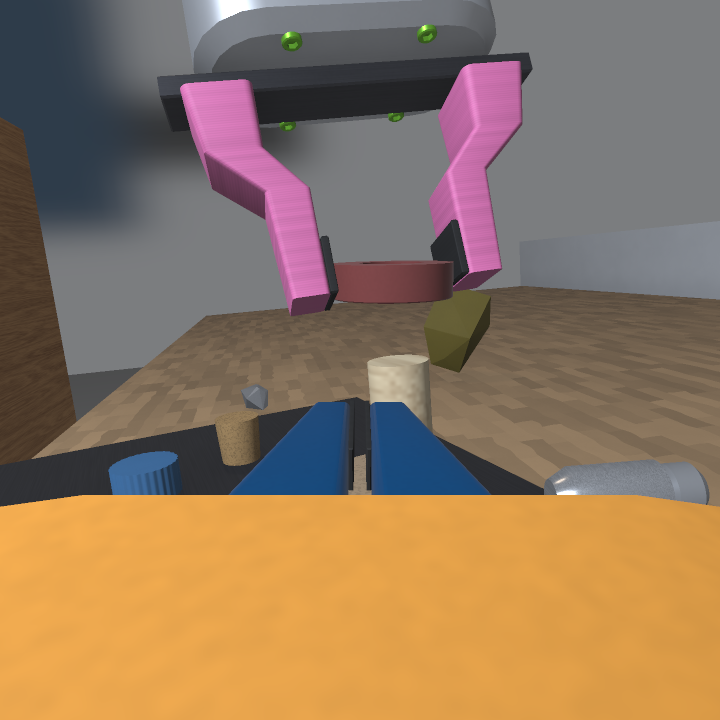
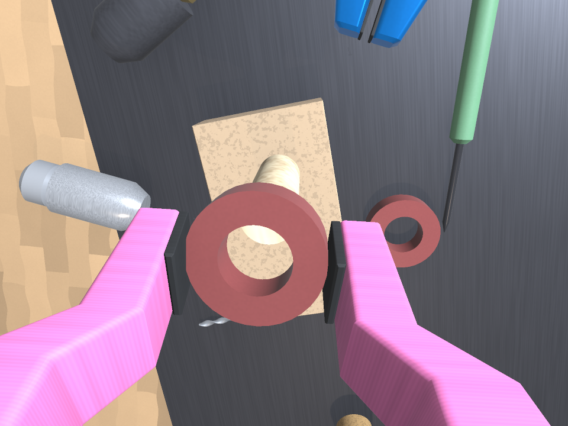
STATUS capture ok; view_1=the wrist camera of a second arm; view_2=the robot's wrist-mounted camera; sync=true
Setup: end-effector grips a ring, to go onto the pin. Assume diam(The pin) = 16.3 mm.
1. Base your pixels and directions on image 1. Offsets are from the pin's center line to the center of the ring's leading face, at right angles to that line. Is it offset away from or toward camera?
Away
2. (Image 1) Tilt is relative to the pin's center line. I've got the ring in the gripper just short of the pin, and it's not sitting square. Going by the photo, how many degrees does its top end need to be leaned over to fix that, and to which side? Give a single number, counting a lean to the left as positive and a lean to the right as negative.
3.7°
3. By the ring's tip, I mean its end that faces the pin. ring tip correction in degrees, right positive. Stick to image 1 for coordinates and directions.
3.7
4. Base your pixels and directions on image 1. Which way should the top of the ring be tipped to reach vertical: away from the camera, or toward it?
away
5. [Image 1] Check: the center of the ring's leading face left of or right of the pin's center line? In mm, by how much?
0.4 mm left
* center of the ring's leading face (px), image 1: (391,297)
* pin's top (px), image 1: (397,360)
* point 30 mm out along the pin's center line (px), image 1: (389,245)
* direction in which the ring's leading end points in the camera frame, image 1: [0.02, 0.98, 0.21]
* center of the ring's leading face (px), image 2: (261,247)
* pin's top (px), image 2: (268,217)
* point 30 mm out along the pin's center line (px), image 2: (255,265)
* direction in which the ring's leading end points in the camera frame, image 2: [0.10, -0.28, 0.96]
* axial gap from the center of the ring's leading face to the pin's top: 16.7 mm
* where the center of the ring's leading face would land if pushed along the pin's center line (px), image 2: (267,223)
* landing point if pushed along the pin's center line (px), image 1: (396,359)
